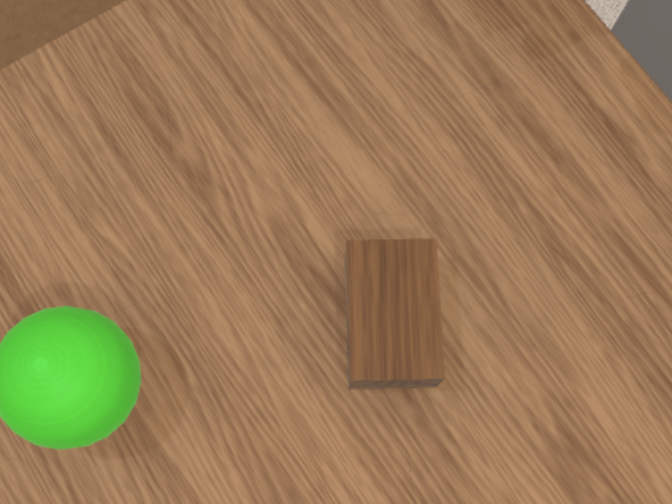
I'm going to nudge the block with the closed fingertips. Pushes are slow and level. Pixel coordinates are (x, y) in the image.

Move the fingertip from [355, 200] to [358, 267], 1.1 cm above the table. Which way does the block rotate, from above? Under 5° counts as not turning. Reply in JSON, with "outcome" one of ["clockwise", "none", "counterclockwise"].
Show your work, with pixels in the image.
In the image, it goes mostly down.
The center of mass is at [391, 314].
The push's line passes left of the center of mass.
Pushing down, left of the center of mass, turns it counterclockwise.
Answer: {"outcome": "counterclockwise"}
